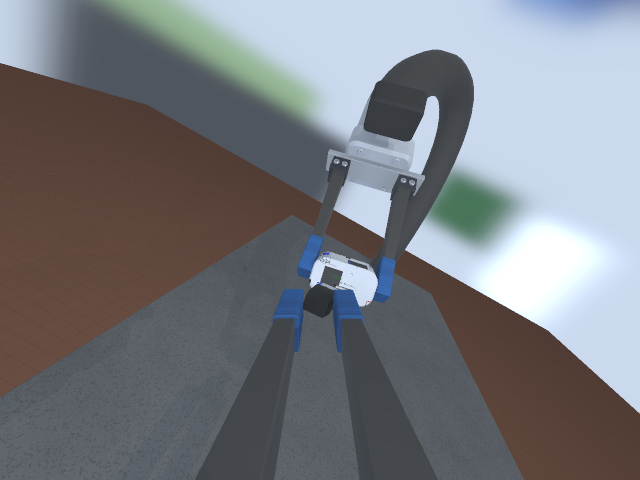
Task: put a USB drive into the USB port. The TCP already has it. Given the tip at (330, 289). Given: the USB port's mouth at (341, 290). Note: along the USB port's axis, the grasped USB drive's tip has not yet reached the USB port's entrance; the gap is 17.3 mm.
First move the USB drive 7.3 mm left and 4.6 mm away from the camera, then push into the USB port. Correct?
Not yet. That move goes the wrong way. Swing the USB drive's tail end 11 deg right, pivoting on its tip. Move the USB drive 7.3 mm right and 4.6 mm away from the camera. Then guide it straight in.
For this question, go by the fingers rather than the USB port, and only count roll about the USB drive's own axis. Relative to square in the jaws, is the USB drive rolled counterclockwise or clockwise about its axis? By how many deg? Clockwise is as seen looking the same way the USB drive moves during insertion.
clockwise, 18 deg
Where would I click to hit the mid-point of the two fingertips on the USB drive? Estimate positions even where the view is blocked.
(318, 303)
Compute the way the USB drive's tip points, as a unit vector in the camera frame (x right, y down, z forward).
[0.30, -0.07, 0.95]
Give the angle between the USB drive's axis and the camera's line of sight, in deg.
22 deg
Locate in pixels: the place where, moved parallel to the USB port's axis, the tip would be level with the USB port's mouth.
(332, 282)
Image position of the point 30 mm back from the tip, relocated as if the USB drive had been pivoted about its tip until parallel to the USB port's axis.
(326, 307)
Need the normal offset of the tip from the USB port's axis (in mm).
8.6 mm
